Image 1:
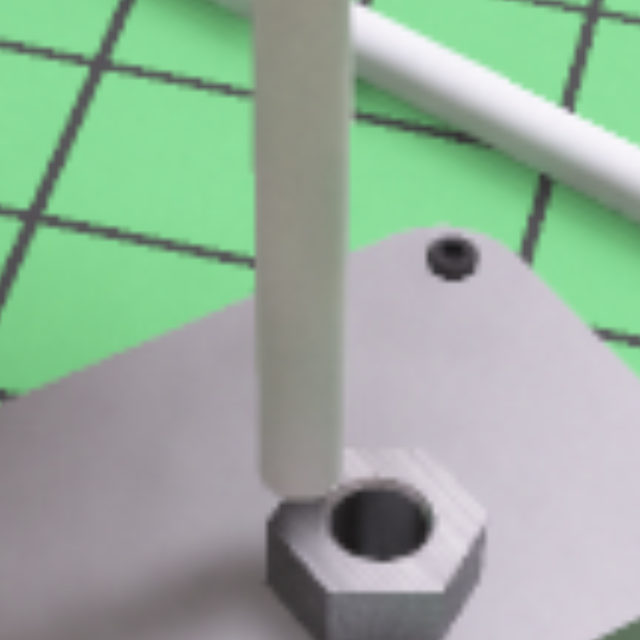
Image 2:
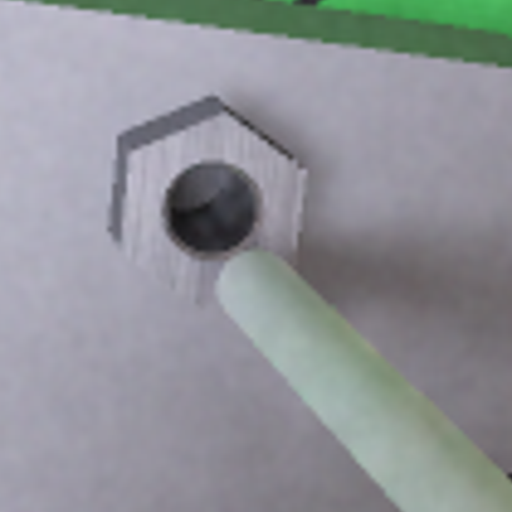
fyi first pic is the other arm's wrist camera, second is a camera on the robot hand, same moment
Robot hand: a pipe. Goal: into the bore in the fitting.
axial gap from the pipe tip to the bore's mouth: 3 mm
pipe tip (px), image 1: (300, 467)
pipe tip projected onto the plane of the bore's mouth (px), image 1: (299, 492)
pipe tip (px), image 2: (255, 286)
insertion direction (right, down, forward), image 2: [-0.33, -0.39, 0.86]
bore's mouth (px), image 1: (378, 518)
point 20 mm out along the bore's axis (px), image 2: (257, 275)
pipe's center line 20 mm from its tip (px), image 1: (301, 279)
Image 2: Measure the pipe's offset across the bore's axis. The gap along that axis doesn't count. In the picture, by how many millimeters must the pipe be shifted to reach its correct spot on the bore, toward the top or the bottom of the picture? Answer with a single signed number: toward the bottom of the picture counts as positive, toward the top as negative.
-6 mm
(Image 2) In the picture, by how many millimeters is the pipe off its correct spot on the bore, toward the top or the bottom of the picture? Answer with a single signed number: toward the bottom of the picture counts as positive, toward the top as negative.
+6 mm
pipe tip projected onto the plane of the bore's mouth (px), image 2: (249, 277)
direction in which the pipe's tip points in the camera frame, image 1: [-0.06, 0.55, 0.83]
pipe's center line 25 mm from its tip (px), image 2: (335, 370)
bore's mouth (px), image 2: (213, 212)
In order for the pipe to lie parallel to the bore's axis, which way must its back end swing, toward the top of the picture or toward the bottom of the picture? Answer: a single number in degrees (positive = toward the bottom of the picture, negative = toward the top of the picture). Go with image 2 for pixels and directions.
1
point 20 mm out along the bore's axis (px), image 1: (394, 326)
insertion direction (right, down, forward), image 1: [-0.09, 0.59, 0.80]
